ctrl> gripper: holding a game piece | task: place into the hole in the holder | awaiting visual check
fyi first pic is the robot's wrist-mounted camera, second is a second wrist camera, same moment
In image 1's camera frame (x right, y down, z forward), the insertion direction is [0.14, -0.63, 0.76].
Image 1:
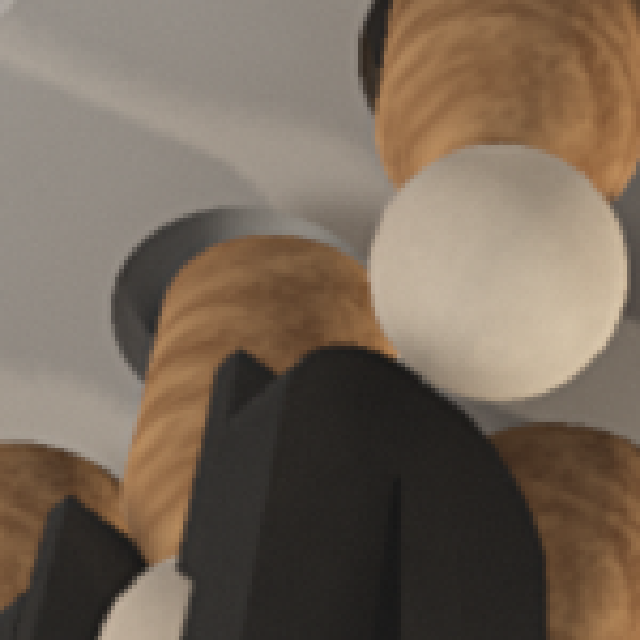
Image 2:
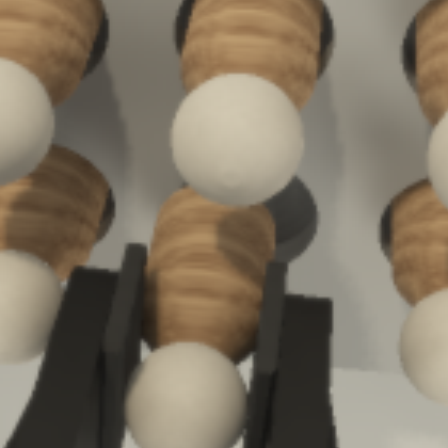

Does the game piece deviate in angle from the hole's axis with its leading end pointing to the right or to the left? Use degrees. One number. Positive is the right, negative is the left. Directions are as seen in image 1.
0.0
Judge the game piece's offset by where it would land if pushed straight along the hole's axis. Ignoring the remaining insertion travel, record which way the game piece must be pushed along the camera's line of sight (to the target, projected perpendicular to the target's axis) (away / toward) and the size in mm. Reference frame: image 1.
Away, 2 mm
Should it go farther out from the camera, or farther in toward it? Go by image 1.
Farther out from the camera, 2 mm.
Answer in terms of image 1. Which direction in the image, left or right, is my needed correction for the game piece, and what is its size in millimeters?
Left, 2 mm
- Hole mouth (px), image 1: [250, 323]
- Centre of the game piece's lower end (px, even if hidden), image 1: [281, 325]
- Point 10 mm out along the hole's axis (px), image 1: [227, 442]
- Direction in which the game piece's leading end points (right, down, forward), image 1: [0.14, -0.63, 0.76]
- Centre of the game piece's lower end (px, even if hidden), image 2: [215, 228]
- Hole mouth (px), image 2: [245, 216]
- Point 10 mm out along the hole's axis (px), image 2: [236, 277]
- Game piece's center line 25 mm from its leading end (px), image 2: [187, 400]
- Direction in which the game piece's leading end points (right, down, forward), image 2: [0.14, -0.63, 0.76]
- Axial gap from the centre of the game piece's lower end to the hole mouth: 3 mm
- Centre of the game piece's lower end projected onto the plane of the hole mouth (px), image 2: [218, 212]
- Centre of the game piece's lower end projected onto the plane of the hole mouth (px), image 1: [286, 294]
